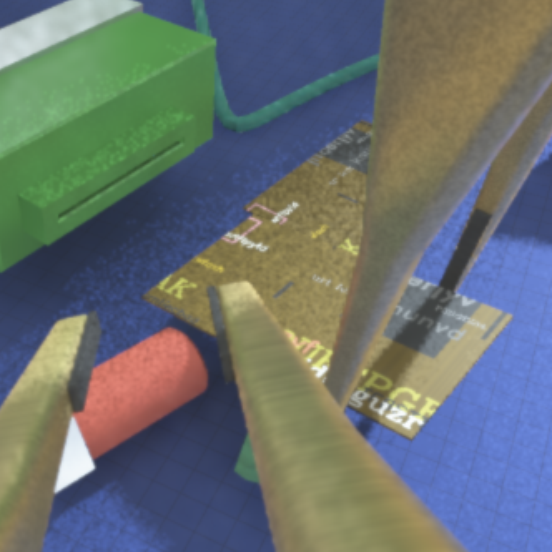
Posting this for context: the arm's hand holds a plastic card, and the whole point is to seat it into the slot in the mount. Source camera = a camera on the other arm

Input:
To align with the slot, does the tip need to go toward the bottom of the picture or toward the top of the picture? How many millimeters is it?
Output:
9.8 mm up

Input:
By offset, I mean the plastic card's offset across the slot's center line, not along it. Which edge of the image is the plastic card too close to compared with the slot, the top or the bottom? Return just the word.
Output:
bottom

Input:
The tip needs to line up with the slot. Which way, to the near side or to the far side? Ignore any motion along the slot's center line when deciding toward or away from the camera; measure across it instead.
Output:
near side

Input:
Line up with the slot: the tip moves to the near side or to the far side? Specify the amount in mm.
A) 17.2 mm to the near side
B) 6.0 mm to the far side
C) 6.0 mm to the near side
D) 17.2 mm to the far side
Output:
A

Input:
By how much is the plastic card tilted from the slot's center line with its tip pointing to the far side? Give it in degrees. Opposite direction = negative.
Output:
4

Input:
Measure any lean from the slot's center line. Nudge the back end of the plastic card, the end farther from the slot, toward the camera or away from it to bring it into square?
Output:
Away from it

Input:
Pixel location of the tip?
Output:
(200, 253)

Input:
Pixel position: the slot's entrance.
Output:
(125, 177)

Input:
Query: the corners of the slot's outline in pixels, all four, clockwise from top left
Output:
(61, 214), (181, 140), (181, 144), (62, 218)

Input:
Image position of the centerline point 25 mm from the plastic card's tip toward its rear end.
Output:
(265, 282)

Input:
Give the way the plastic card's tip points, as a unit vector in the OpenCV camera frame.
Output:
[-0.72, -0.38, 0.58]

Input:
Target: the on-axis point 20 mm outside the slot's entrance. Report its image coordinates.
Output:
(173, 202)

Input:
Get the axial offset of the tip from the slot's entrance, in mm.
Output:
27.0

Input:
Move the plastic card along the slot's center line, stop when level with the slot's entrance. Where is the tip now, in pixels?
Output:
(138, 219)
